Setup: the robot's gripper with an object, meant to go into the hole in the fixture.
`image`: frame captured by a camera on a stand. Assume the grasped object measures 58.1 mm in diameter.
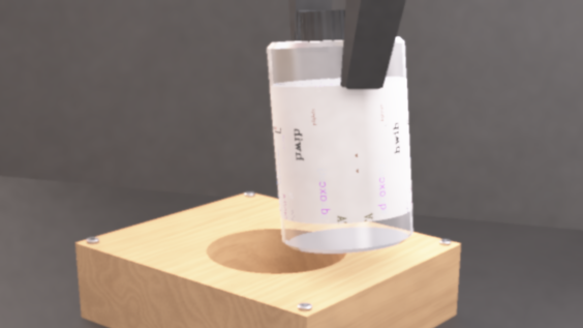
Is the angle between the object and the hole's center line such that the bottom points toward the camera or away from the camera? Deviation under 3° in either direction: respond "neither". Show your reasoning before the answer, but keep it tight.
If it were straight, the object would be seen about 72° from end-on
It's seen about 78° from end-on
Its top leans 78 - 72 = 6° away from the camera, so its bottom points toward the camera
So: toward
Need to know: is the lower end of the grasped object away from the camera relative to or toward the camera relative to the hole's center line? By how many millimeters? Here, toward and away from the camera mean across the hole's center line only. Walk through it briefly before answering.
Bottom at [348, 239], hole at [277, 249]
Gap along the axis ≈ 12.0 mm
Pushed straight in, it lands at [347, 264]
Its miss has a component of 14.3 px toward the camera
Scale that way ≈ 0.73 px/mm
Offset = 14.3 / 0.73 = 19.6 mm
So: toward, 19.6 mm
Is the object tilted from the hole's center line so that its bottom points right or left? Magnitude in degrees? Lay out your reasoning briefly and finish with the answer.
Bottom at [348, 239]
50 mm back along its center line: [341, 126]
If it were straight, that would be at [350, 128]
The difference has a component of 9.0 px left
At about 2.33 px/mm, that's 9.0 / 2.33 = 3.9 mm
Its top leans asin(3.9 / 50) = 4° that way, so its bottom points right
So: right, 4°
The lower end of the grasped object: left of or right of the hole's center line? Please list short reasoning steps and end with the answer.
Bottom at [348, 239], hole at [277, 249]
Gap along the axis ≈ 12.0 mm
Pushed straight in, it lands at [347, 264]
Its miss has a component of 70.3 px right
Scale that way ≈ 2.19 px/mm
Offset = 70.3 / 2.19 = 32.1 mm
So: right
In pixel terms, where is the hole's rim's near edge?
[274, 274]
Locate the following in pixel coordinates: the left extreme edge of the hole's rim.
[206, 249]
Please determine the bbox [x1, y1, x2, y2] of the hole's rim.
[206, 228, 347, 273]
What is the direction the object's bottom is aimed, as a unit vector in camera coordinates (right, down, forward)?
[0.04, 0.97, 0.25]
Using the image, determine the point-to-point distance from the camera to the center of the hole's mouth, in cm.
45.5 cm
